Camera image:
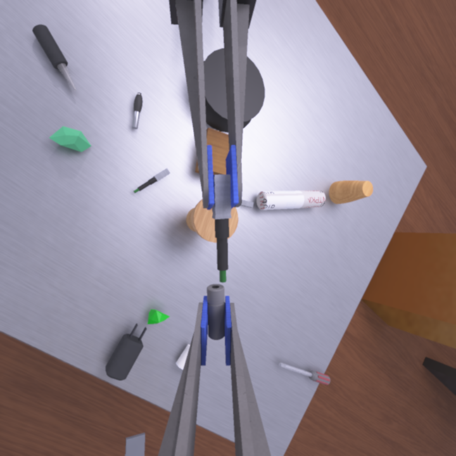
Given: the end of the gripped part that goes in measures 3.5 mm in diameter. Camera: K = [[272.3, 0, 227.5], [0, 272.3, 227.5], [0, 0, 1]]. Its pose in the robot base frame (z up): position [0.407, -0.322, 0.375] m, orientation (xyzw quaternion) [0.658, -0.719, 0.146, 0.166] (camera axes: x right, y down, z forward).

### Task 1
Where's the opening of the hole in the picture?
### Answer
(215, 286)
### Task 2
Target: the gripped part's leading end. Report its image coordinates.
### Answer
(222, 281)
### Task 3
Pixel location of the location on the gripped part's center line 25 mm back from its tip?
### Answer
(222, 234)
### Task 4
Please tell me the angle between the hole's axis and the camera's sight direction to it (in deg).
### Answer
68 deg
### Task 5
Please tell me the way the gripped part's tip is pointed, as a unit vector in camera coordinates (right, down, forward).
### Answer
[0.01, 0.98, 0.18]
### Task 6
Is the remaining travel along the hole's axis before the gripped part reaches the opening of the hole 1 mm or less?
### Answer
no
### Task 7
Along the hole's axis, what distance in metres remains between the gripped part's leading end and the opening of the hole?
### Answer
0.0028 m
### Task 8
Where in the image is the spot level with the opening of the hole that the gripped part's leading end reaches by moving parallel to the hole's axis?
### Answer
(223, 286)
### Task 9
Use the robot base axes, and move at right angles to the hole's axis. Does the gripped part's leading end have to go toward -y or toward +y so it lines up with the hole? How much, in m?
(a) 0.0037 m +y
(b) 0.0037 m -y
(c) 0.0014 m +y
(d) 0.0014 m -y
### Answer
a
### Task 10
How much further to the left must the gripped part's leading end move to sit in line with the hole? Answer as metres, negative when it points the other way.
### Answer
+0.0039
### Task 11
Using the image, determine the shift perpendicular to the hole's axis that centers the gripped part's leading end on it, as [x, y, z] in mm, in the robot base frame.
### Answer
[0.2, 3.7, -1.2]
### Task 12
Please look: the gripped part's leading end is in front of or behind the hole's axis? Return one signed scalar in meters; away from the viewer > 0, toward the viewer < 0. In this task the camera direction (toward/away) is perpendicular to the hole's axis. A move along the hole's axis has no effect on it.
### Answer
+0.0004
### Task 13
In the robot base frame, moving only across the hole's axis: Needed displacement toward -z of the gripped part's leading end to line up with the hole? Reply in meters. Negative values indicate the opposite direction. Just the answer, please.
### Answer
+0.0012
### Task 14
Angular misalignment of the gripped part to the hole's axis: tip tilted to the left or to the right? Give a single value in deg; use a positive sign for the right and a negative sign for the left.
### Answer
0
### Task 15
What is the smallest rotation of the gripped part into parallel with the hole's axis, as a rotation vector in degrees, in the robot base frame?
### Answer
[0, 0, 0]
